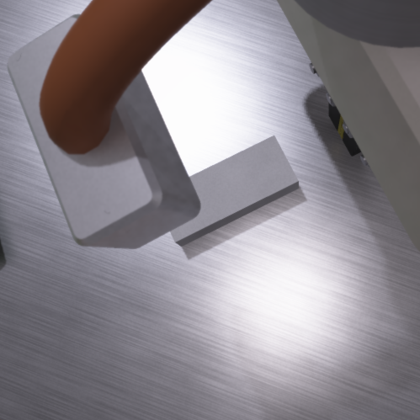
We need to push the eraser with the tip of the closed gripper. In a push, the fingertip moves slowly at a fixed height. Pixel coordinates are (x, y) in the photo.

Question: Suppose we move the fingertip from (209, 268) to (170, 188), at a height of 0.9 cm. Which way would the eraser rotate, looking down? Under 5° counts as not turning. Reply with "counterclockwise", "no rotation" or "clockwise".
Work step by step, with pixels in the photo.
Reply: In the photo, it goes mostly up.
The center of mass is at (227, 191).
The push's line passes left of the center of mass.
Pushing up, left of the center of mass, turns it clockwise.
Answer: clockwise
